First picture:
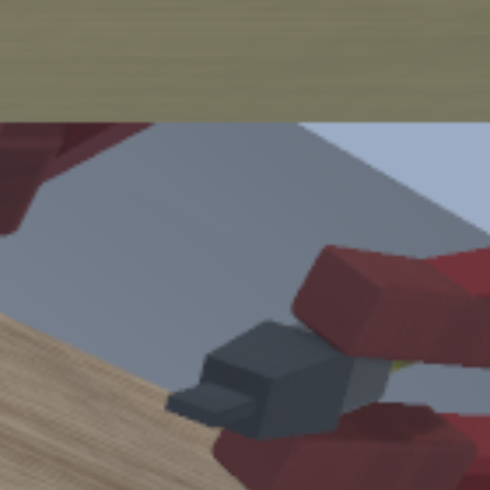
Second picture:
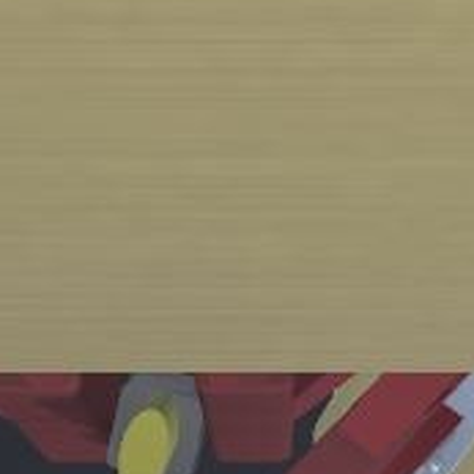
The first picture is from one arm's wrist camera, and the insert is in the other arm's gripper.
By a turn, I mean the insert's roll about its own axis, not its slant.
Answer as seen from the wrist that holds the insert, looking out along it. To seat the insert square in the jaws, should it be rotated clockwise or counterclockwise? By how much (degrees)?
counterclockwise, 14°
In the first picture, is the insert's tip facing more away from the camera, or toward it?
toward
